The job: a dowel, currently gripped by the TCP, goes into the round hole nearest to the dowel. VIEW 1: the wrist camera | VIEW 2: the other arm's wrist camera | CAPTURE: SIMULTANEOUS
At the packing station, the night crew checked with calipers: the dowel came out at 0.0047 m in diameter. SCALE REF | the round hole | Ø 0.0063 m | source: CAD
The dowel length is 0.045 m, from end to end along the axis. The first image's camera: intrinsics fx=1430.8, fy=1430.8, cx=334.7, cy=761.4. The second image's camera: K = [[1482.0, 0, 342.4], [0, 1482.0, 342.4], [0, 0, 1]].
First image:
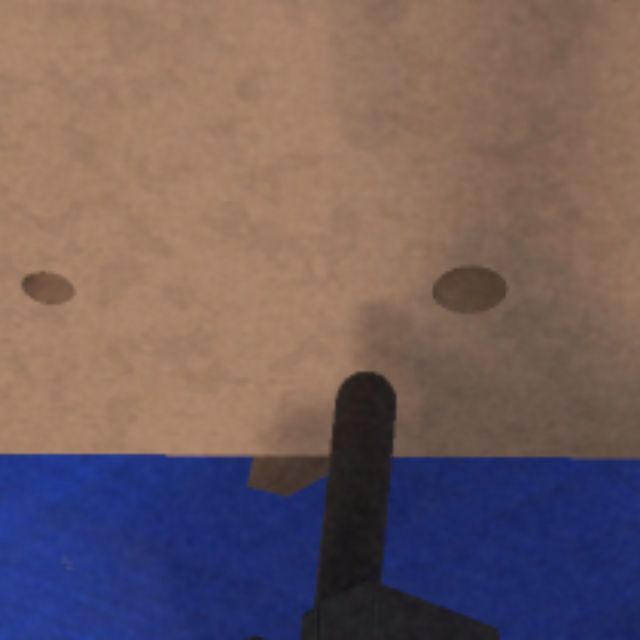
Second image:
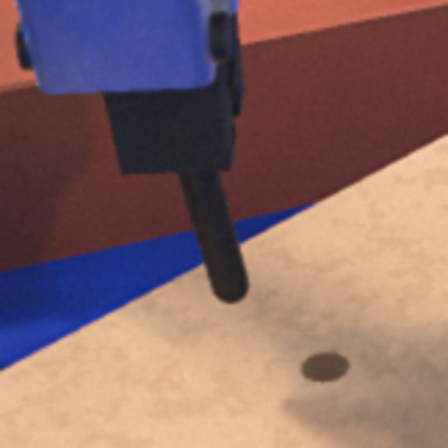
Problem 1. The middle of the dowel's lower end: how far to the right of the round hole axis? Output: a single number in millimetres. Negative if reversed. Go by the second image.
-10.1
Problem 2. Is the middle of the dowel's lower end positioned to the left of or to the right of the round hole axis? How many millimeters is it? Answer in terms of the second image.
Left, 10.1 mm
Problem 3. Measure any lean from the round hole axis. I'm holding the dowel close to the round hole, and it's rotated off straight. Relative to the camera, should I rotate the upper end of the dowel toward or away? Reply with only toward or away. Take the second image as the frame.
toward
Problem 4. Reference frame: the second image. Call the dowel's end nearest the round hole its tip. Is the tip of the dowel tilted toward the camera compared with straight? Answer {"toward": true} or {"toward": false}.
{"toward": true}
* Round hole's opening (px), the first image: [469, 290]
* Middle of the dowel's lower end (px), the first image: [368, 378]
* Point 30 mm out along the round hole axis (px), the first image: [473, 618]
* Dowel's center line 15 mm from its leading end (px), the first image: [352, 543]
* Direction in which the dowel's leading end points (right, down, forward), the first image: [0.09, -0.92, 0.39]
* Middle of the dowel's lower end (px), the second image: [234, 300]
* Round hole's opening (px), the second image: [325, 367]
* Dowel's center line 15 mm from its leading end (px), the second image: [205, 195]
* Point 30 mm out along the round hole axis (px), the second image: [300, 163]
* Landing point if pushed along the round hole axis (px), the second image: [247, 378]
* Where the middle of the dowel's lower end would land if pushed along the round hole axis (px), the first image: [370, 246]
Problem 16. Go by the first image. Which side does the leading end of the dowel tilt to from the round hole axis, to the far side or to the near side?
Far side
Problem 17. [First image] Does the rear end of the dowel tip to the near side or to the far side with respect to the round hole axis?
Near side
